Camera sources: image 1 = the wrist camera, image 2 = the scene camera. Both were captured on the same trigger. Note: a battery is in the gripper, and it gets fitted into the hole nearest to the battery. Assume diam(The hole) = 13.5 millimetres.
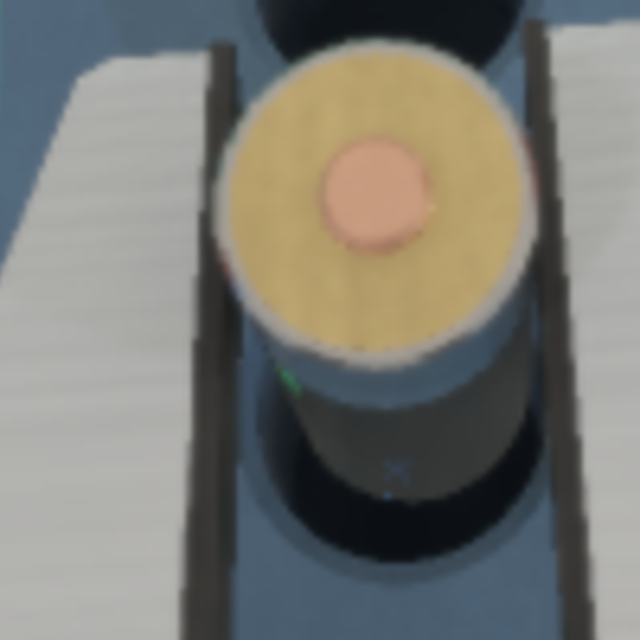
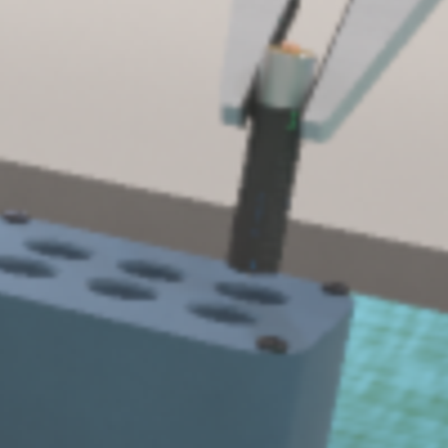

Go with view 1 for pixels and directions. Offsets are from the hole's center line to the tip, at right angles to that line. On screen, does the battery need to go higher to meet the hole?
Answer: No

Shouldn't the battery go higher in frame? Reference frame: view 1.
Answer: No

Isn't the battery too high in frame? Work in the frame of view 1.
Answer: Yes

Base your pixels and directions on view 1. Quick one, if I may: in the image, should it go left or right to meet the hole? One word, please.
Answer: left
